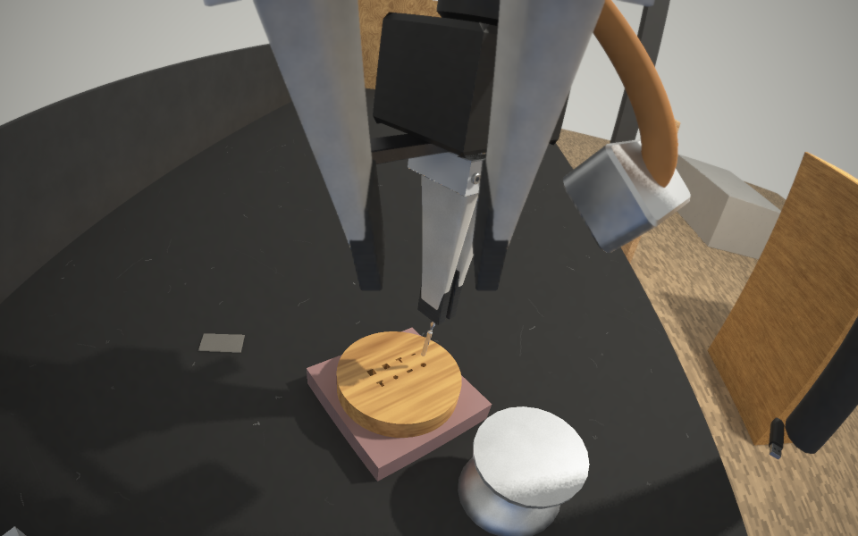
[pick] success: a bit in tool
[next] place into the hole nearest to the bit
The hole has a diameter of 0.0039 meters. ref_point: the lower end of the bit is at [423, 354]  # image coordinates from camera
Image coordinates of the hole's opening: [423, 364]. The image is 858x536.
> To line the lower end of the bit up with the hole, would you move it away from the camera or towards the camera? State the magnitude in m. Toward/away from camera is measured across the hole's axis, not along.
Away, 0.0014 m
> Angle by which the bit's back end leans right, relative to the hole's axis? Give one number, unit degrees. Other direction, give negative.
+5
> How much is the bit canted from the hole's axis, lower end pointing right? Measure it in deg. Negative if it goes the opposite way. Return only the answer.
-5
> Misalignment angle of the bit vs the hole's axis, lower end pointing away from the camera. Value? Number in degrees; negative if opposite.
+4
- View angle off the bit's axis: 42°
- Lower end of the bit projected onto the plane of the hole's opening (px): [421, 365]
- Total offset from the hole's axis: 0.0019 m
